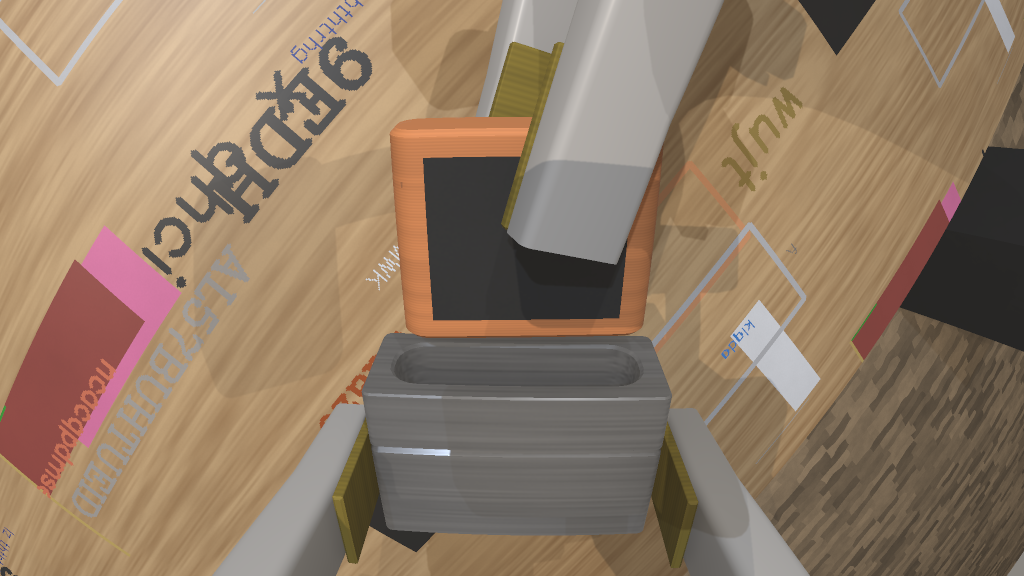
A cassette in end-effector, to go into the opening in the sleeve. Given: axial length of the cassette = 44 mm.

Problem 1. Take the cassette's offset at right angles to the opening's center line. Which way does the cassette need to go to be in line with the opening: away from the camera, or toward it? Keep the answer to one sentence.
It needs to go toward the camera.
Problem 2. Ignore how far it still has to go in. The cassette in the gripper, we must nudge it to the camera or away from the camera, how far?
To the camera, 4 mm.
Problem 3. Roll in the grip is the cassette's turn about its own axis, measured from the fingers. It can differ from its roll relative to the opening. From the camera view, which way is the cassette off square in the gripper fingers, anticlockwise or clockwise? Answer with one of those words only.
clockwise
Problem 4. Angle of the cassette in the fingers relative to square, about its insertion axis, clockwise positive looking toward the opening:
+18°
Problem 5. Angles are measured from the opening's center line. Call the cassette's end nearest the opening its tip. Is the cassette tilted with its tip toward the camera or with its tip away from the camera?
It's tilted 3° with its tip away from the camera.
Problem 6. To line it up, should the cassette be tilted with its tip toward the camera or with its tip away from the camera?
Tilt it 3° with its tip toward the camera.
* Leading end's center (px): (525, 323)
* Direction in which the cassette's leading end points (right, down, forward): [0.00, 0.88, 0.47]
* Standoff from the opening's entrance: 8 mm
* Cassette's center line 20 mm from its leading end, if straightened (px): (526, 236)
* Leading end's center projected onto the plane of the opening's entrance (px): (524, 353)
